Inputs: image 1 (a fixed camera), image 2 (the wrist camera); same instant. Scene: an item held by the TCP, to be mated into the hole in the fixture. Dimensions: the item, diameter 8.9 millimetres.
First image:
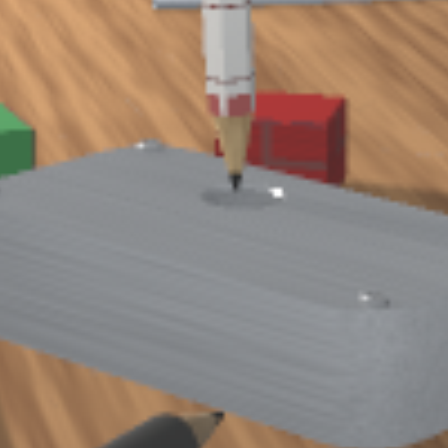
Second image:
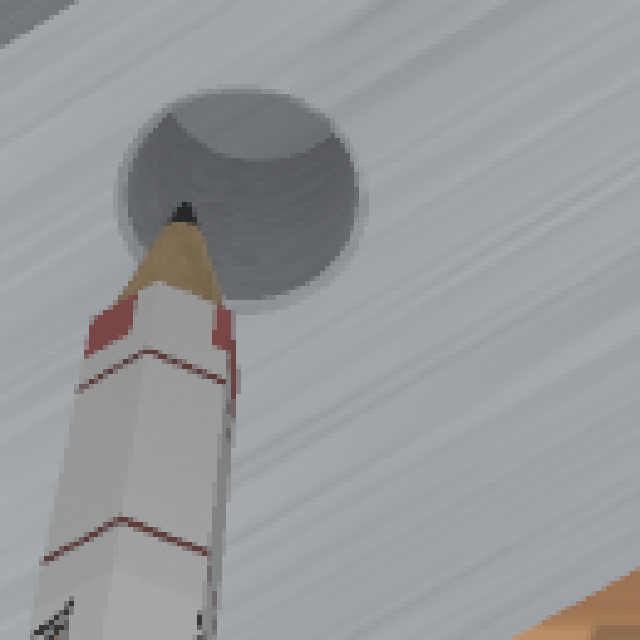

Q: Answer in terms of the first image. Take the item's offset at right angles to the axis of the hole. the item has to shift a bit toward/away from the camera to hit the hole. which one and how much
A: toward, 3 mm
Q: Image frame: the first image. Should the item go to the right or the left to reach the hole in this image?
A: The right
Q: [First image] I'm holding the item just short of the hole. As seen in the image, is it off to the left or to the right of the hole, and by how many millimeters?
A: To the left, 1 mm
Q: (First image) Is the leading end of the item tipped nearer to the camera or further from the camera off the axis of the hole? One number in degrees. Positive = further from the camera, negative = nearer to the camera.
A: 1
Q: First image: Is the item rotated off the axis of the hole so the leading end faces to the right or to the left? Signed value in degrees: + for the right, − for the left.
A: 4
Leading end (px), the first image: x=236, y=190
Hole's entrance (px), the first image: x=243, y=196
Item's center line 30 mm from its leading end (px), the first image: x=227, y=29
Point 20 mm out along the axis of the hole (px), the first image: x=244, y=88
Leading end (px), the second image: x=185, y=208
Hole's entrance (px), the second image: x=242, y=201
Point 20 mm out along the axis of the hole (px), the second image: x=218, y=376
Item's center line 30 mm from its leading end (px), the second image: x=139, y=528
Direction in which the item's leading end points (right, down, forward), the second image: [-0.03, -0.36, 0.93]
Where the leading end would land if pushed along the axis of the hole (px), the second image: x=185, y=207
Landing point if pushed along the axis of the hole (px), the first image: x=236, y=191
